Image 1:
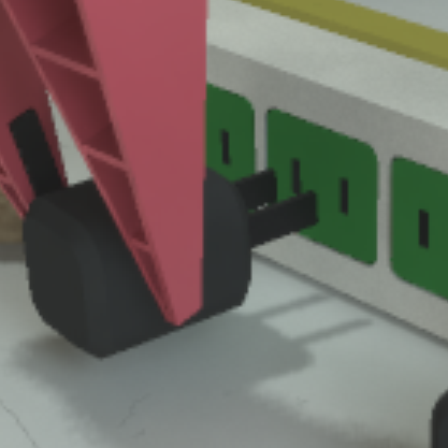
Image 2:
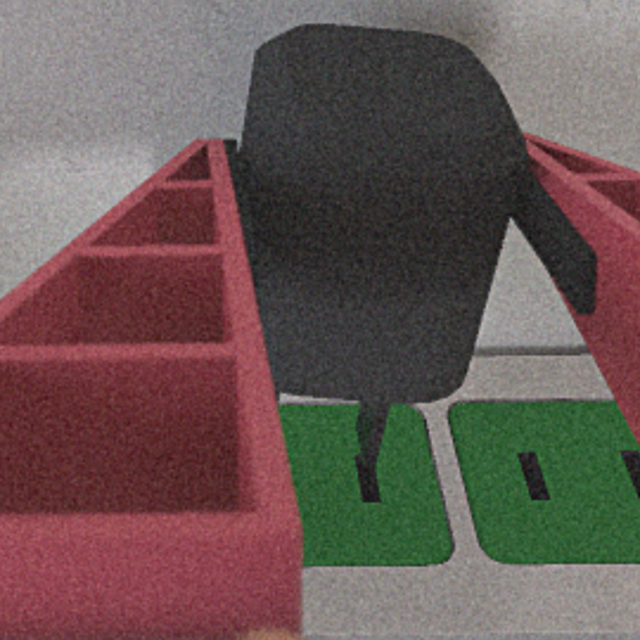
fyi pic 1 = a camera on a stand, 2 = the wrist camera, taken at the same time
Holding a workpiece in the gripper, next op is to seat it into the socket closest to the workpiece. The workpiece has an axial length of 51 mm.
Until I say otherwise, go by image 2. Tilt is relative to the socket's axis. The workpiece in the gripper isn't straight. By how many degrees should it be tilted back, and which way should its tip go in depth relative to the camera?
5°, tip away from the camera
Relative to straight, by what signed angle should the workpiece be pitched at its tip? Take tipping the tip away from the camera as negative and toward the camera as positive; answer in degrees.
-5°
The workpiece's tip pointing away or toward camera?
toward
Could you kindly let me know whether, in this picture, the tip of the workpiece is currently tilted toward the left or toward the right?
The tip is tilted toward the left.
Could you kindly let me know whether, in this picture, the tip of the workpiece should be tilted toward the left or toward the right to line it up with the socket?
The tip should be tilted toward the right.
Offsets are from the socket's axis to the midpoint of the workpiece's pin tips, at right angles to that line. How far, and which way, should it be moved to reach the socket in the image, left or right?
0.7 mm right
